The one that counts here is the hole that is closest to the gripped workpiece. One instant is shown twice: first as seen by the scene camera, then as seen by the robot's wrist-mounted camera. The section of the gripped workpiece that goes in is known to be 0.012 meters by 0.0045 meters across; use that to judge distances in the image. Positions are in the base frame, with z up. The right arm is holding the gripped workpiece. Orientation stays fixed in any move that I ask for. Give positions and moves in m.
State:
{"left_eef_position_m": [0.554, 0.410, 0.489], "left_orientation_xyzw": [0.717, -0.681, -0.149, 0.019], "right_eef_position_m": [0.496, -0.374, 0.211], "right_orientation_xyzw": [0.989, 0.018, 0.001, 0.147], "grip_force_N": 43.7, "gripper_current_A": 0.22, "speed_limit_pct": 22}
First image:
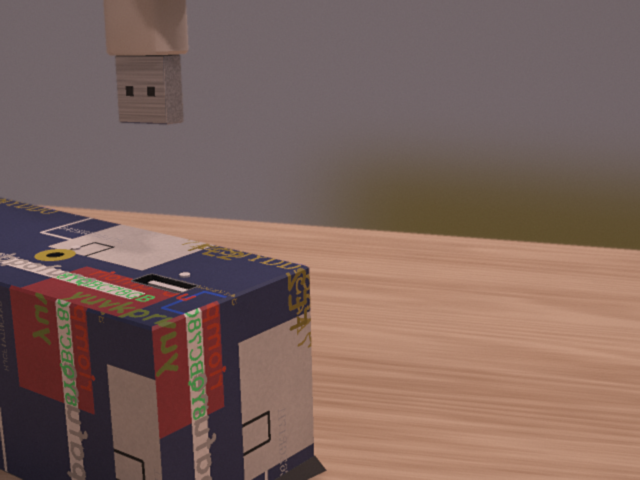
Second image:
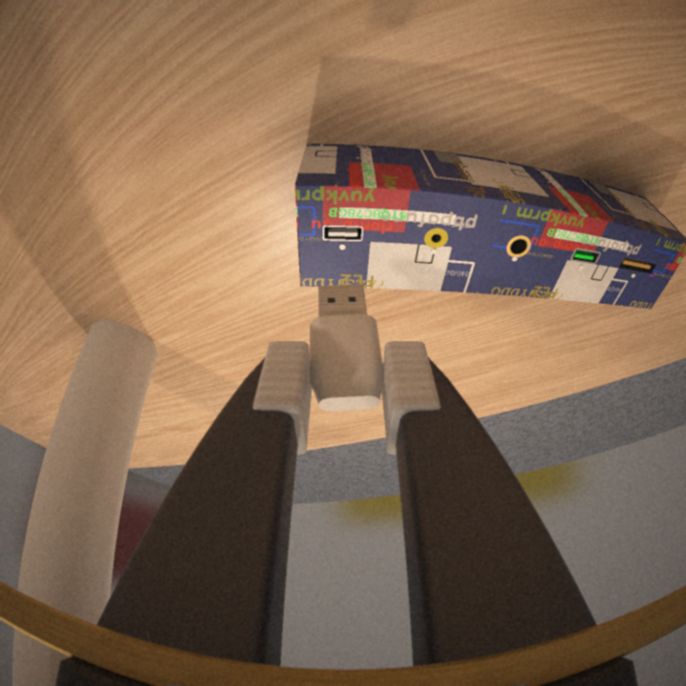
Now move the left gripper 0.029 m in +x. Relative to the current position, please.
[0.029, 0.000, 0.000]
